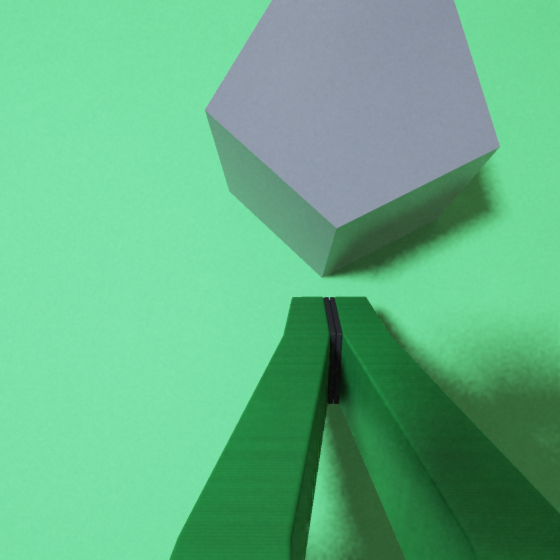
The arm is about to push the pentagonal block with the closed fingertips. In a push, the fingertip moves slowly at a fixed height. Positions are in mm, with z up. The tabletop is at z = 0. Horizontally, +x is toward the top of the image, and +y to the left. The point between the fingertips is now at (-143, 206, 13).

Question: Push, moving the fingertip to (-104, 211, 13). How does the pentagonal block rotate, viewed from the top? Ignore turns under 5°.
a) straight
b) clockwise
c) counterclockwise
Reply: b

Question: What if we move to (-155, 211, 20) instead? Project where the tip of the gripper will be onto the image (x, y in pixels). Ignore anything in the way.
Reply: (310, 377)

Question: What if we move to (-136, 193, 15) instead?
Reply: (381, 302)

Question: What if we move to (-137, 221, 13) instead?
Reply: (268, 307)
